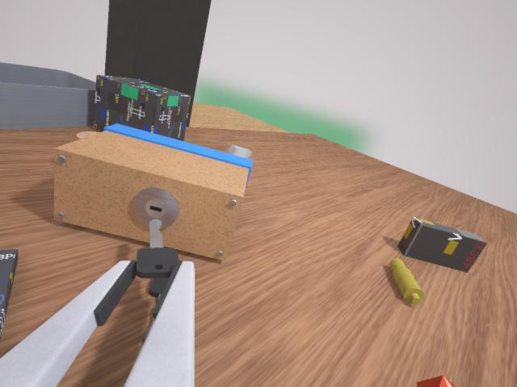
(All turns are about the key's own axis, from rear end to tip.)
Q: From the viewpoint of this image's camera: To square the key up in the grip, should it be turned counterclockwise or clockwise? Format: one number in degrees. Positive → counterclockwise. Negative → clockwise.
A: 13.7
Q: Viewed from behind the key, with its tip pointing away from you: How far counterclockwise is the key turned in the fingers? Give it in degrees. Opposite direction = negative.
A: -13.7
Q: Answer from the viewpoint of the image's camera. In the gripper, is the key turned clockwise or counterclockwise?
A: clockwise
